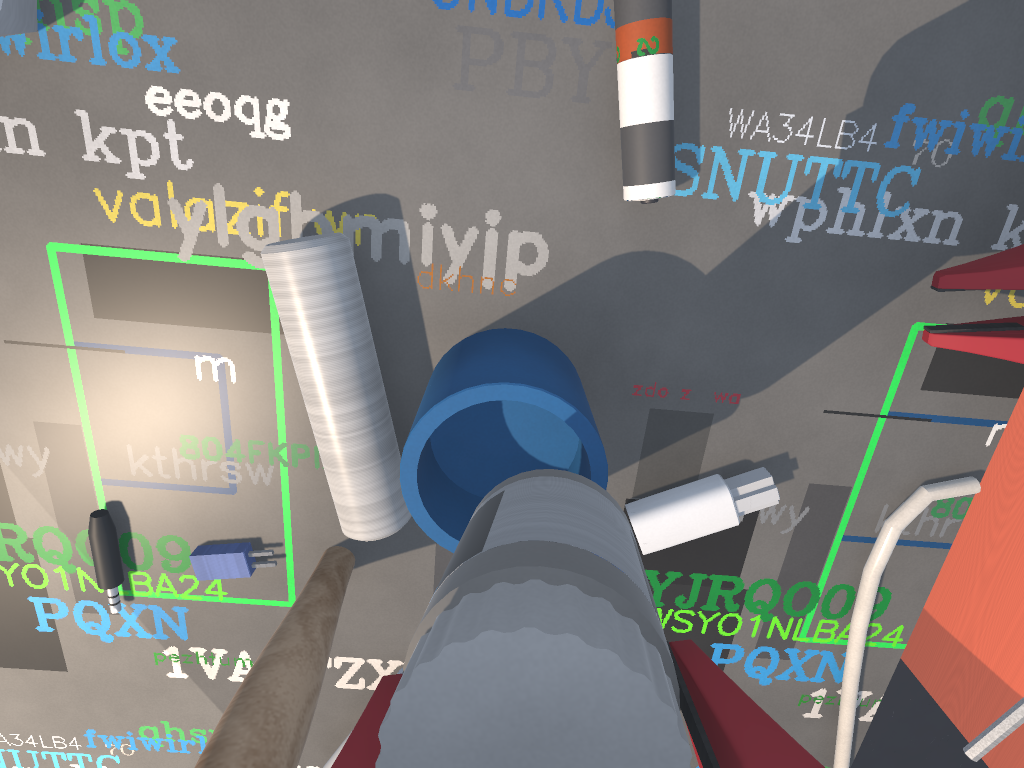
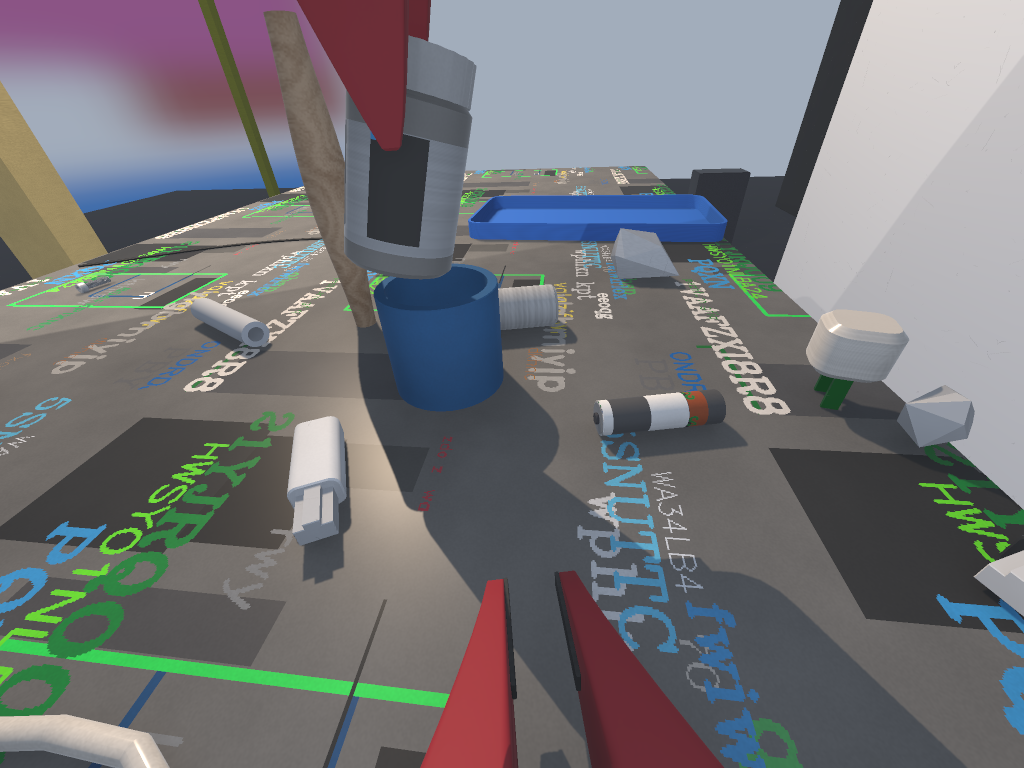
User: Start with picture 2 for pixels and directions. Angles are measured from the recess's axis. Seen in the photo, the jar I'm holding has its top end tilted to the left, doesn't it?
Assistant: No
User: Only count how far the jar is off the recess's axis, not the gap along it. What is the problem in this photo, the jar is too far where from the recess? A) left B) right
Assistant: A
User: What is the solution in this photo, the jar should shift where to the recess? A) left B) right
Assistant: B
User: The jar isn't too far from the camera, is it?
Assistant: No, it isn't.
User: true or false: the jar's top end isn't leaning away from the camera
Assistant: false
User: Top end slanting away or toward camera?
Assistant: away
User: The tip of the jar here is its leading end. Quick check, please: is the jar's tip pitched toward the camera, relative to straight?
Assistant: Yes
